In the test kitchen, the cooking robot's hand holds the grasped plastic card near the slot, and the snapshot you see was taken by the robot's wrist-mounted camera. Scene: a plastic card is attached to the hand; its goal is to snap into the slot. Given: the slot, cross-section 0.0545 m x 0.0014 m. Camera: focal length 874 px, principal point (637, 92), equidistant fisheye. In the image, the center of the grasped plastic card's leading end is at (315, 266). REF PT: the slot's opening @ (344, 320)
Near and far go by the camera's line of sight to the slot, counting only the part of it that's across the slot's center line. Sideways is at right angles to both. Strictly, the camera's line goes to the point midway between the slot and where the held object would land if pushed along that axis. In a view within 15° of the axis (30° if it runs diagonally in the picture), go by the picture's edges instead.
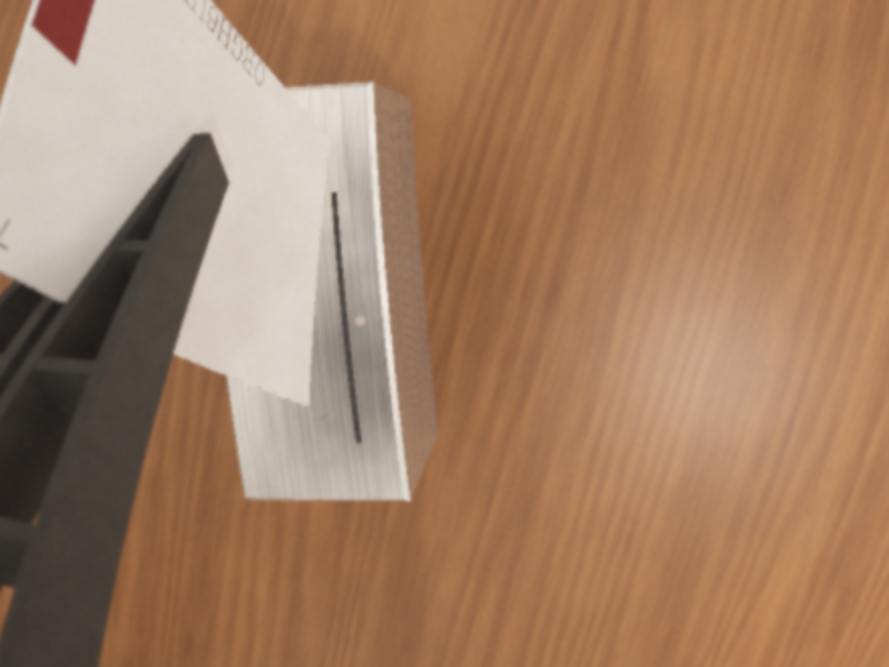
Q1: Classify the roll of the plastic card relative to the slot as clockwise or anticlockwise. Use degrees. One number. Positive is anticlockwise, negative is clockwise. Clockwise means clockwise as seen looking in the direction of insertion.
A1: -1.0

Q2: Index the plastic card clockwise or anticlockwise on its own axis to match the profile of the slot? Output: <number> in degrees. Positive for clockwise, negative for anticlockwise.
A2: -1.0

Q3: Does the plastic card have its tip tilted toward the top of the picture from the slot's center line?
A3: No

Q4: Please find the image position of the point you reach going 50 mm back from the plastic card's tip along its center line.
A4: (178, 159)

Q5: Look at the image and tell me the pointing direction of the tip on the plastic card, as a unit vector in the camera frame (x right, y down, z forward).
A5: [0.09, 0.47, 0.88]

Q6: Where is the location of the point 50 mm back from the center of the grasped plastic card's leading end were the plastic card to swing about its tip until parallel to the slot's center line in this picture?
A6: (220, 307)

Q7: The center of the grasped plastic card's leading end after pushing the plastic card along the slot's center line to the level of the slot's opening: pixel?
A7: (336, 257)
